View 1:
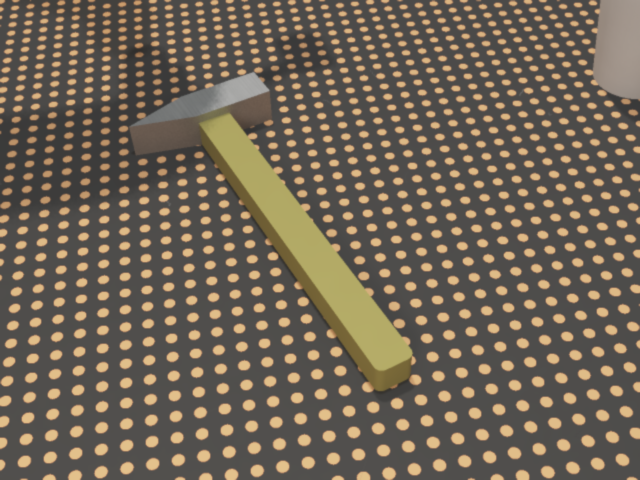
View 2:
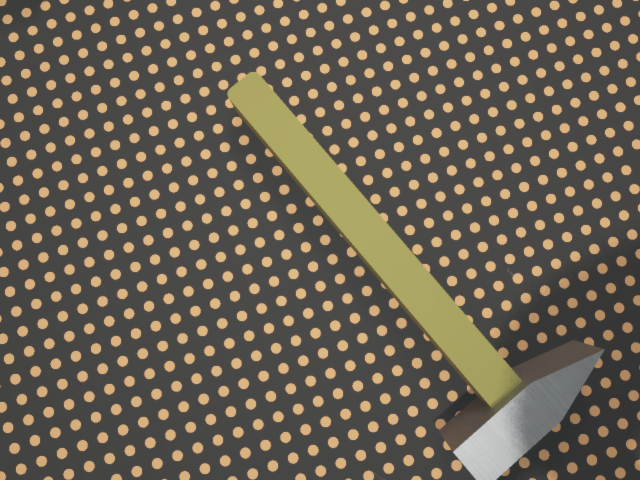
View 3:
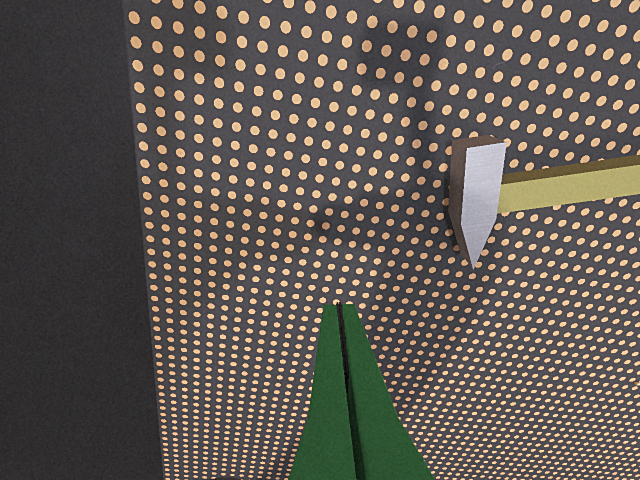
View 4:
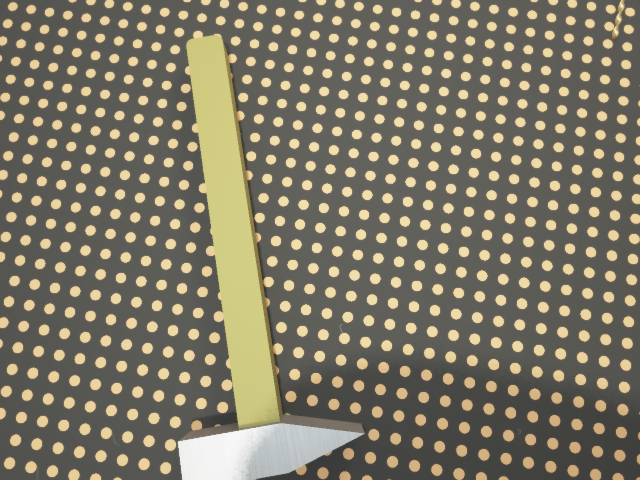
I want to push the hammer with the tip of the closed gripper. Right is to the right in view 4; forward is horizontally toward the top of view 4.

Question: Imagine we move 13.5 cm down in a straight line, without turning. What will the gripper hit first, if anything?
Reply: The table
